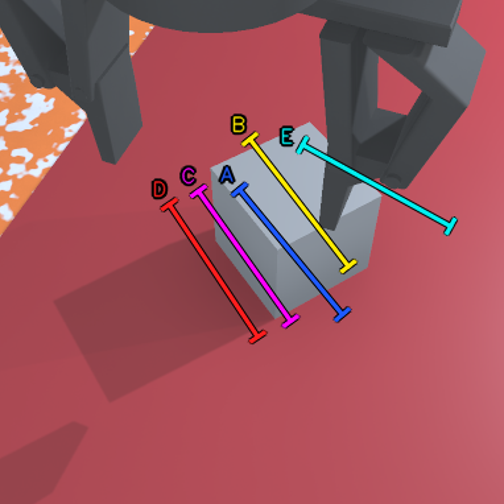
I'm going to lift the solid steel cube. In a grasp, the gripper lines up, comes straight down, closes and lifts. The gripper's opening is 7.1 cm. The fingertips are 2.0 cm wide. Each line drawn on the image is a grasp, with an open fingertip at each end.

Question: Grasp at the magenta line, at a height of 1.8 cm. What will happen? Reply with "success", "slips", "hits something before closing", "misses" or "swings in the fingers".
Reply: success
